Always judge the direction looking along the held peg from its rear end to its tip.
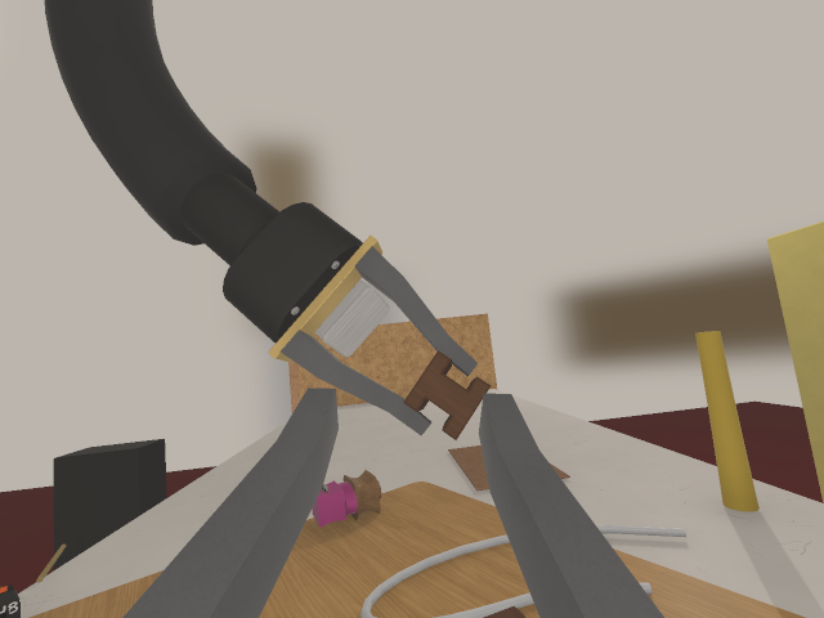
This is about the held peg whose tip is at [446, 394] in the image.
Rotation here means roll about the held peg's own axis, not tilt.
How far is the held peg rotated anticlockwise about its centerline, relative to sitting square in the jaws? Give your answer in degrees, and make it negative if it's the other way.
-5
